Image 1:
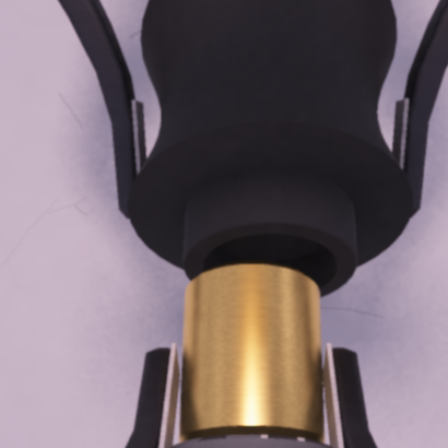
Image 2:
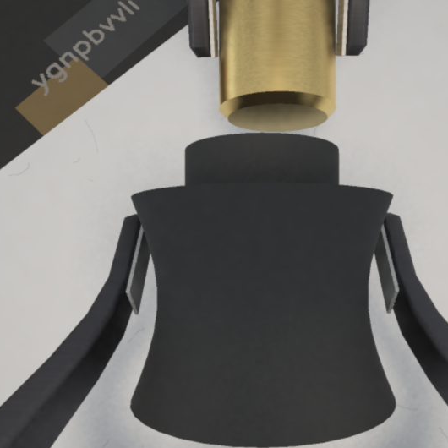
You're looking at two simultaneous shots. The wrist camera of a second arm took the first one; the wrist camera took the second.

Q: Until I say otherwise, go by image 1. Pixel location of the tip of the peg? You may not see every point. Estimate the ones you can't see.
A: [252, 288]
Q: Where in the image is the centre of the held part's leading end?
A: [269, 270]
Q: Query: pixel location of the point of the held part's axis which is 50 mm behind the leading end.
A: [268, 65]
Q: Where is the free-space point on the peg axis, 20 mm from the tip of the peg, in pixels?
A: [252, 195]
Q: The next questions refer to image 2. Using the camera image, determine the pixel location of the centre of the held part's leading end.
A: [261, 151]
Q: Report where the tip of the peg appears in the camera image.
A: [277, 119]
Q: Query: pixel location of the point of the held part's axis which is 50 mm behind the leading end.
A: [263, 381]
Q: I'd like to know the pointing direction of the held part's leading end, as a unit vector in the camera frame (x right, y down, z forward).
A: [-0.01, -1.00, 0.03]
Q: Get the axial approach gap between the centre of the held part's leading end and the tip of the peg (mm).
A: 5.9 mm
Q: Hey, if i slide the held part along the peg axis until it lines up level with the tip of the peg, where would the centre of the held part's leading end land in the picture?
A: [261, 124]
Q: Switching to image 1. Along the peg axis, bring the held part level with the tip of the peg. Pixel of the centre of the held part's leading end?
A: [270, 298]
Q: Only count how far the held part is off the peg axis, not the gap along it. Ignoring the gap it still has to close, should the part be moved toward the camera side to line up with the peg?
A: Yes
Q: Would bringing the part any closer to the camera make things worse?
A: No
